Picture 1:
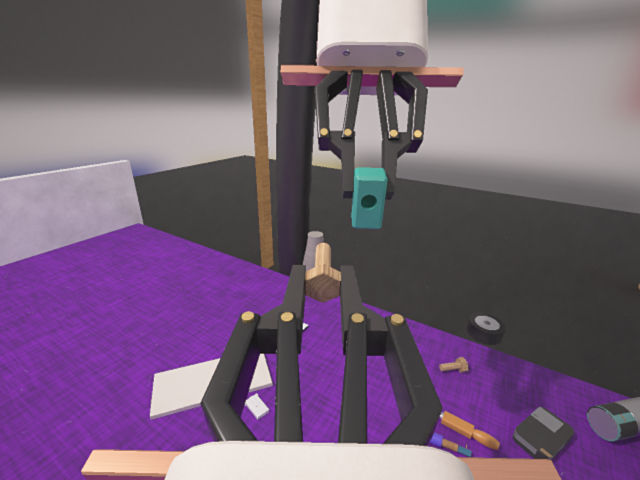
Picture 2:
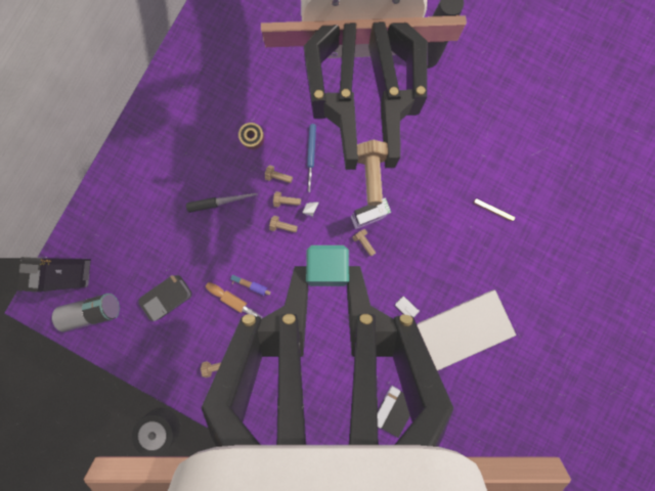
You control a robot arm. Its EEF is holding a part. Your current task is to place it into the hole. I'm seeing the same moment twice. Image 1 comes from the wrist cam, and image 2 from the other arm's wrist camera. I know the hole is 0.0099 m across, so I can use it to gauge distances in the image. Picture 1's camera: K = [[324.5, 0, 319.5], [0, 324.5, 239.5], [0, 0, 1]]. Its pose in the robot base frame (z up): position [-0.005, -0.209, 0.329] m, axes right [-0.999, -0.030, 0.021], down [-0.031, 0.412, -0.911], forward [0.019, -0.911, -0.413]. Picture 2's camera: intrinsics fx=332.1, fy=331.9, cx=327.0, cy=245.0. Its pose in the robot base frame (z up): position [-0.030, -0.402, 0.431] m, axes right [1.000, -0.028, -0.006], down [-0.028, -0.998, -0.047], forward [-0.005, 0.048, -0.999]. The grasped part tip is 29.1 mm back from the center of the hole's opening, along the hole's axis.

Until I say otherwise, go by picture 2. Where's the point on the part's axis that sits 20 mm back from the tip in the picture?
[372, 169]

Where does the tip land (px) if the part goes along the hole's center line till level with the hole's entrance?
[376, 255]

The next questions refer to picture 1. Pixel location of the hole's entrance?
[368, 202]

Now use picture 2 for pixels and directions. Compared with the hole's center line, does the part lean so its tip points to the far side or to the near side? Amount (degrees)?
0°

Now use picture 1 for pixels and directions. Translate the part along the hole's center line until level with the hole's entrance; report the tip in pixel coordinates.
[325, 223]

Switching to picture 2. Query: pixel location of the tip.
[374, 203]

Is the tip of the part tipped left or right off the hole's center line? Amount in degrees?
2° right

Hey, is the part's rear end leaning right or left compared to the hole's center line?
Left

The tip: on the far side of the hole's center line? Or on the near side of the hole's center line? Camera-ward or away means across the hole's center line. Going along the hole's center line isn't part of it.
Far side

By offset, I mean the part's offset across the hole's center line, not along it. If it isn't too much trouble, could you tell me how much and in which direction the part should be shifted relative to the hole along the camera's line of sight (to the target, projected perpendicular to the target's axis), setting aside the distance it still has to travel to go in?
18 mm toward the camera

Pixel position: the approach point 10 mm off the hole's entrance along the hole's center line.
[328, 230]

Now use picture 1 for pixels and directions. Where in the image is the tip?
[323, 249]

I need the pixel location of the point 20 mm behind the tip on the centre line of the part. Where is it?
[323, 271]

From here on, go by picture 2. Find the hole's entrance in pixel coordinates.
[328, 250]

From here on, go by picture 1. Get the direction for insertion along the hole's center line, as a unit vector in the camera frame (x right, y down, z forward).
[0.06, -0.53, 0.84]
